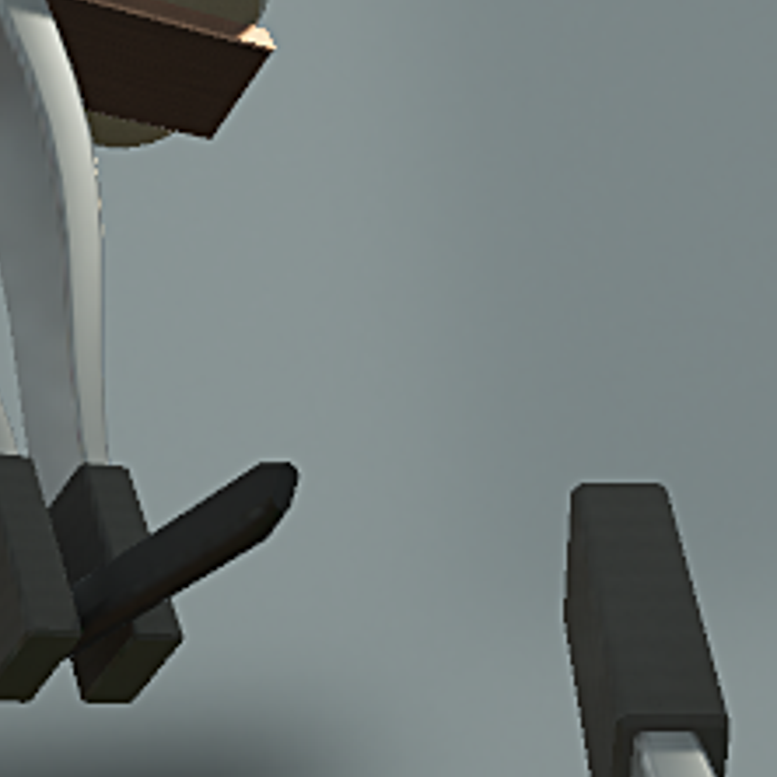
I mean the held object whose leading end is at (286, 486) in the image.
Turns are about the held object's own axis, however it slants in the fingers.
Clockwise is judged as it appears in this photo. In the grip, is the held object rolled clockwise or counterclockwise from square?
Clockwise
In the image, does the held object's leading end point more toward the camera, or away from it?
Toward
